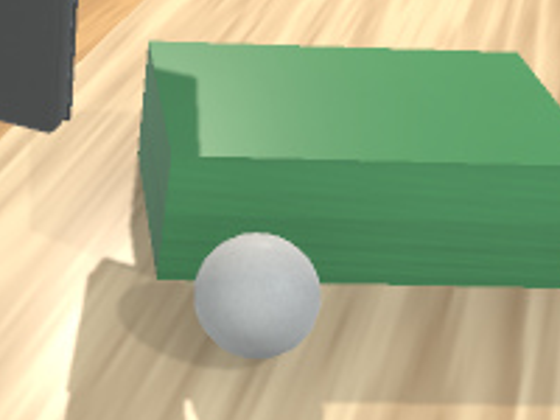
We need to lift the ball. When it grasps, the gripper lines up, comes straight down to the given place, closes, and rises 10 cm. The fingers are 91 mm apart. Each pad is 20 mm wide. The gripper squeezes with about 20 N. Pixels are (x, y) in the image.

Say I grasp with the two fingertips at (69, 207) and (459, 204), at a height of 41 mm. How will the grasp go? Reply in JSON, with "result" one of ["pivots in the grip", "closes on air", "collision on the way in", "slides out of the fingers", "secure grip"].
{"result": "closes on air"}
